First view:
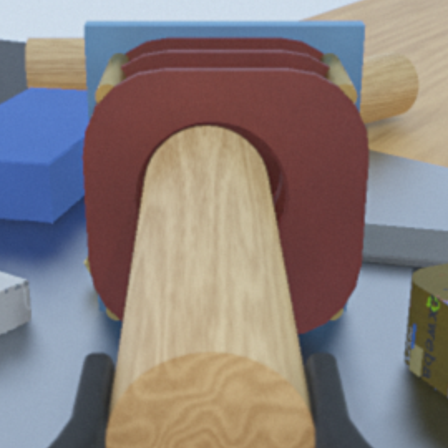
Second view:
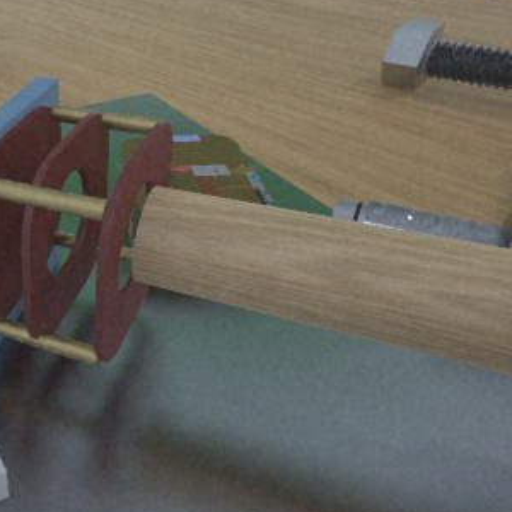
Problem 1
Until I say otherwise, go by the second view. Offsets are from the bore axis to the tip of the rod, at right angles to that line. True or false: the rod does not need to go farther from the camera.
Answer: False
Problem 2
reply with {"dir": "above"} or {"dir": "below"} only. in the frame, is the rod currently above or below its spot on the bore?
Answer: {"dir": "above"}
